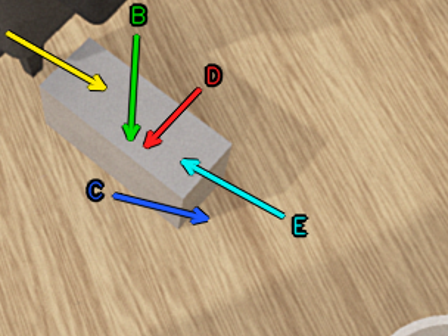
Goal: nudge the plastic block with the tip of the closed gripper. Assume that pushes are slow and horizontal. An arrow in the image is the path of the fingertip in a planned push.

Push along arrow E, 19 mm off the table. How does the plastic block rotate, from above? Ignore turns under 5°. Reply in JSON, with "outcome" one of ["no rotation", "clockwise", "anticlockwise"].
{"outcome": "no rotation"}
